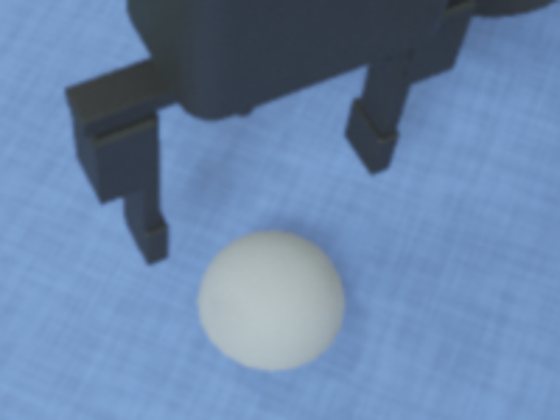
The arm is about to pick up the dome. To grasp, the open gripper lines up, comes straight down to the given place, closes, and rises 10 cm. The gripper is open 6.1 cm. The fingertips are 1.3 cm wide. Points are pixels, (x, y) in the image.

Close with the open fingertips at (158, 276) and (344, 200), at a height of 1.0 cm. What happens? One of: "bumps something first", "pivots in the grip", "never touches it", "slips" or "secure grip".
slips
